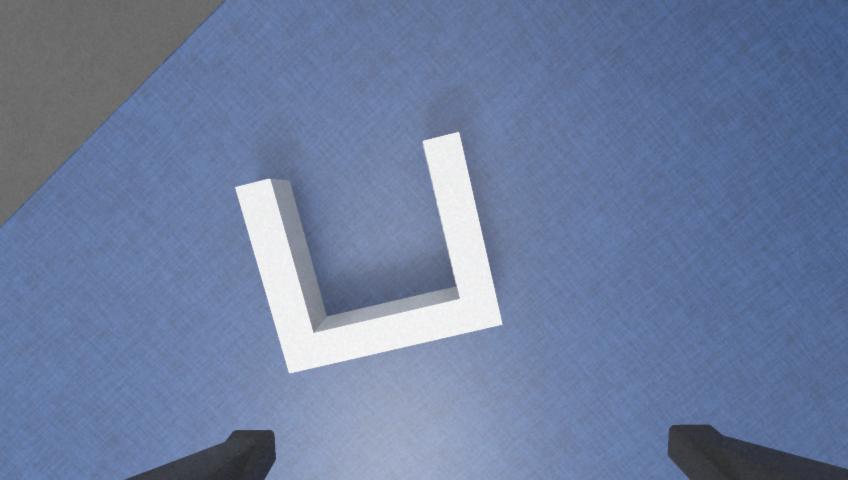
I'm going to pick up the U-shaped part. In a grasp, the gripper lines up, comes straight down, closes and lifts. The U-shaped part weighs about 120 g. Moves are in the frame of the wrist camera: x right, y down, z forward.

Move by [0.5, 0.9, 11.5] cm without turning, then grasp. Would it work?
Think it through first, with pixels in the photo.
Open fingertips: [363, 354] and [548, 351]
Their height above the table: 1.7 cm
Way in: a finger hits the U-shaped part at [358, 356].
Answer: No

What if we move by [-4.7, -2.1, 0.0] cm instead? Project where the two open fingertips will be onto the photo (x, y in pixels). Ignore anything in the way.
[91, 362] and [480, 357]
